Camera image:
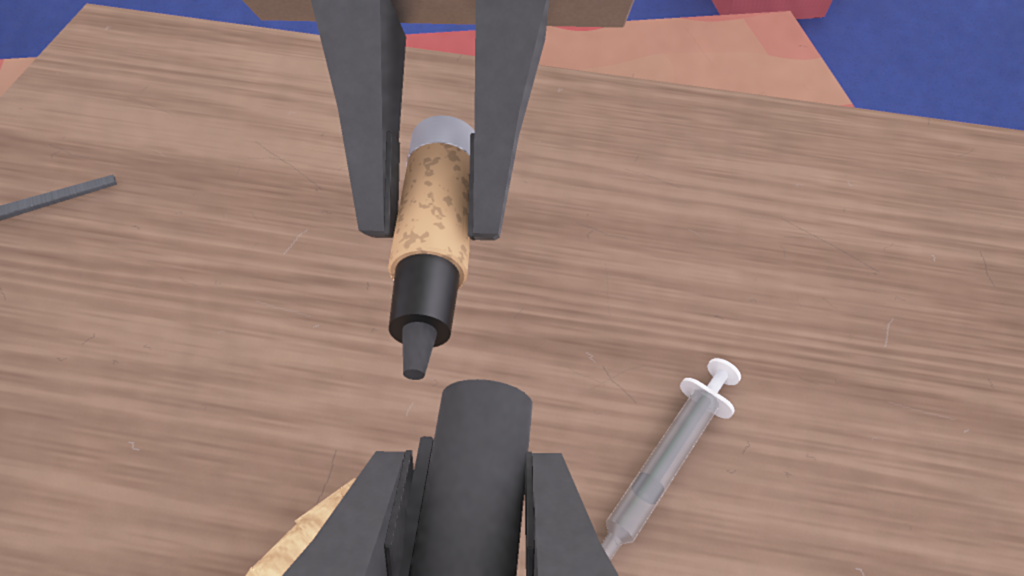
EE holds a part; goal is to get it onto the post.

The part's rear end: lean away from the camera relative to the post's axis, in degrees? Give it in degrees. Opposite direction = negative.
4

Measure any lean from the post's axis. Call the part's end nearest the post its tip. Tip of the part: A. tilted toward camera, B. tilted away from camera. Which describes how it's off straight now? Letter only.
A

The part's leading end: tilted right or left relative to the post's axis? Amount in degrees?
Right, 4°

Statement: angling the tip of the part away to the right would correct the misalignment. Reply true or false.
false
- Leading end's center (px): (487, 398)
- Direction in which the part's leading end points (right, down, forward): [0.10, -0.83, 0.55]
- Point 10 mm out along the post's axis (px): (407, 422)
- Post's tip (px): (413, 374)

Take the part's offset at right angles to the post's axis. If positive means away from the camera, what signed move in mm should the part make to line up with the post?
-3.7 mm

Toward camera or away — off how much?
3.7 mm away from the camera.
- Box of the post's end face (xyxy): [403, 369, 424, 380]

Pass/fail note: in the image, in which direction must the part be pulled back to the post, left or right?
Left

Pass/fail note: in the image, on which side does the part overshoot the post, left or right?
Right
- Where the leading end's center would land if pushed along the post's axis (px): (487, 389)
